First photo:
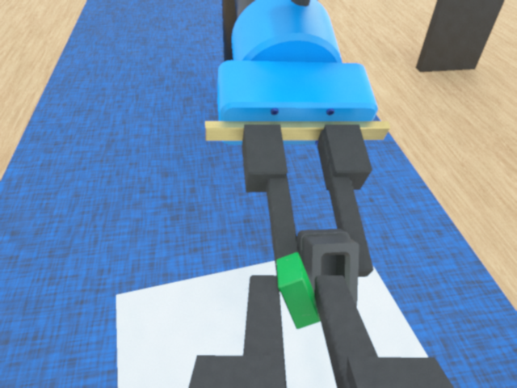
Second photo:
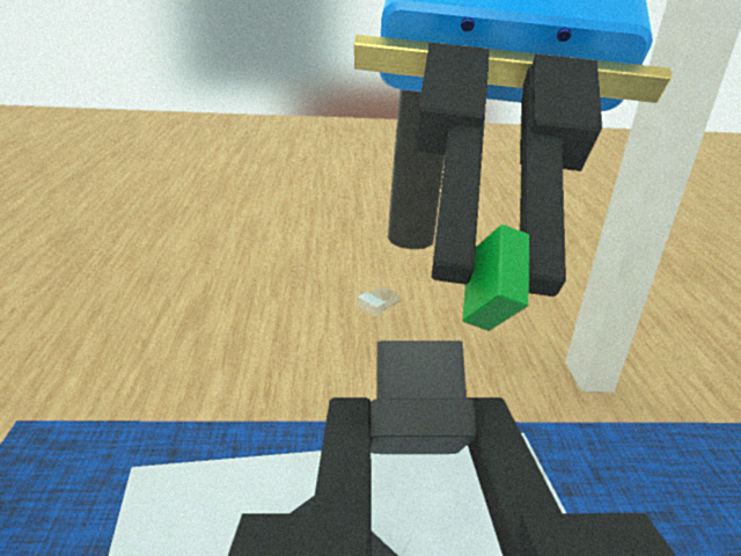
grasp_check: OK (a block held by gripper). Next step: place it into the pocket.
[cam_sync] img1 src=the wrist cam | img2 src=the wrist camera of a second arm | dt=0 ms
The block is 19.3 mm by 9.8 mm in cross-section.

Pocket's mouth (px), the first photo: (335, 276)
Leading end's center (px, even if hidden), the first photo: (294, 274)
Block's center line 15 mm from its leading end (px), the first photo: (297, 292)
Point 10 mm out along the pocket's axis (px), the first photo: (343, 284)
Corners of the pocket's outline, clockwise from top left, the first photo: (324, 256), (346, 255), (345, 296), (324, 298)
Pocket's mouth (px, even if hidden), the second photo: (415, 357)
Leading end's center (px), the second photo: (493, 315)
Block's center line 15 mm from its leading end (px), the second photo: (496, 270)
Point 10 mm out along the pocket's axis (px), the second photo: (414, 324)
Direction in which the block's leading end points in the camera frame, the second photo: [-0.16, 0.84, -0.51]
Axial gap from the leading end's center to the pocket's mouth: 10.6 mm
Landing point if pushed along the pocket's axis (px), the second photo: (497, 351)
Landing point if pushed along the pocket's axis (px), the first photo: (289, 267)

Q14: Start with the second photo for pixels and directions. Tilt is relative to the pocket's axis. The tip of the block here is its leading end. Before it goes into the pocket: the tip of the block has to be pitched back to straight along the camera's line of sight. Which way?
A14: Away from the lens

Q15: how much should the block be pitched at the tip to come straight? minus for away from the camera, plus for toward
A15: -8°

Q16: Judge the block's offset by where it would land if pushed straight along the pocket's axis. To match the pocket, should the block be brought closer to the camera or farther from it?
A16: Farther

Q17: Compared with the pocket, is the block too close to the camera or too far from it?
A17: Too close

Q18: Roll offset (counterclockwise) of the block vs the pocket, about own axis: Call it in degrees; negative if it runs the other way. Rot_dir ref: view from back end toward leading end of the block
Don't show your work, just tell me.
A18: 22

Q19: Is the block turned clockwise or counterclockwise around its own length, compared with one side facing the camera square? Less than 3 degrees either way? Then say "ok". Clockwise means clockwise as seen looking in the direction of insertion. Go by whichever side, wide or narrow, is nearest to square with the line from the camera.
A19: Counterclockwise

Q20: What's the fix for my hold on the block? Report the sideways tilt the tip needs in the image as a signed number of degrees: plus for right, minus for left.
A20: 8°

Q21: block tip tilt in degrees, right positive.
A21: -8

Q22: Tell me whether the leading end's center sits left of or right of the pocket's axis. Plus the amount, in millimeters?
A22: 22.3 mm right

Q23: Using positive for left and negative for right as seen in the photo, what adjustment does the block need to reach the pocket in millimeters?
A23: +22.3 mm

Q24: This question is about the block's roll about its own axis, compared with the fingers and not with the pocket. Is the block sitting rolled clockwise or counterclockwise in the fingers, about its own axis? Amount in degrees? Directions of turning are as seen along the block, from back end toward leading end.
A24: 22 degrees counterclockwise
